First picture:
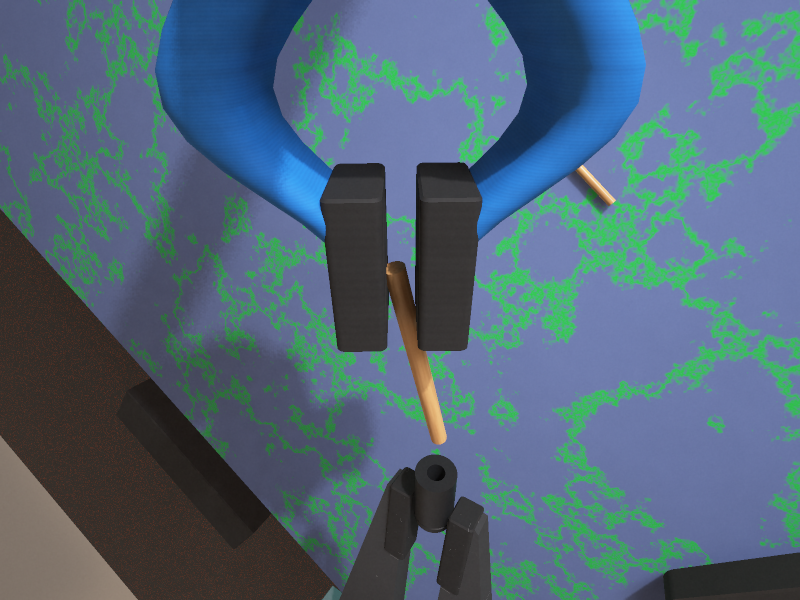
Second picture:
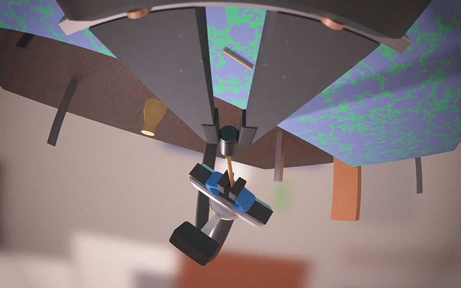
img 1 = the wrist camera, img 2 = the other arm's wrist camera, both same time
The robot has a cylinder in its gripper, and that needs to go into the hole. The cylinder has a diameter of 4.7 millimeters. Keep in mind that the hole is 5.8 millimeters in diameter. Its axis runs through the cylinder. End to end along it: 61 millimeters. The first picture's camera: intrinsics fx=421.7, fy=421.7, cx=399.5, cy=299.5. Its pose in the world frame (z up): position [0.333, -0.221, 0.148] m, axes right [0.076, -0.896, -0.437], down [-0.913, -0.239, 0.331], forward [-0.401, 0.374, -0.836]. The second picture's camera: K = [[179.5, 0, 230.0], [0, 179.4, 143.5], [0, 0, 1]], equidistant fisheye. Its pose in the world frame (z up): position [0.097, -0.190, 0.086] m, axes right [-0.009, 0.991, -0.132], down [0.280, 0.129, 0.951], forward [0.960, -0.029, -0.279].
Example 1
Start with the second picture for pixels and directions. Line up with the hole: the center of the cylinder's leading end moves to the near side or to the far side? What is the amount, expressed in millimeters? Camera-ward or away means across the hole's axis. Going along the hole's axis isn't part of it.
near side, 0.2 mm
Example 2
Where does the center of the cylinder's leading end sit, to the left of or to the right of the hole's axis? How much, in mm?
0.0 mm
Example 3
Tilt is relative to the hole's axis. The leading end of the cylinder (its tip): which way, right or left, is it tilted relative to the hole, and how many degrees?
Left, 7°
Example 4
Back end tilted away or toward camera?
toward
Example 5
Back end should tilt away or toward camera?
away
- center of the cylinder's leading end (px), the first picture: (438, 437)
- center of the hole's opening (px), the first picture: (436, 472)
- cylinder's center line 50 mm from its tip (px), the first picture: (404, 307)
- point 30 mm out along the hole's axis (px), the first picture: (440, 406)
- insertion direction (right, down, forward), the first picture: [0.01, 0.83, 0.56]
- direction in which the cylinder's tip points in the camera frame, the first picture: [0.20, 0.76, 0.61]
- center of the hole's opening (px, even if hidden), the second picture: (228, 148)
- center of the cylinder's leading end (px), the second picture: (227, 156)
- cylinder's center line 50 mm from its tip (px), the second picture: (232, 181)
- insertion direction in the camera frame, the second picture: [0.03, -0.46, -0.89]
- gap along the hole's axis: 16.7 mm
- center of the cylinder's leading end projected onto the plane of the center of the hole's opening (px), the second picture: (228, 148)
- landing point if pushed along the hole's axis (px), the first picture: (436, 472)
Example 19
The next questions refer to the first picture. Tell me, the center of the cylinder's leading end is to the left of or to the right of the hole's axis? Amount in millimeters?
right, 0.1 mm
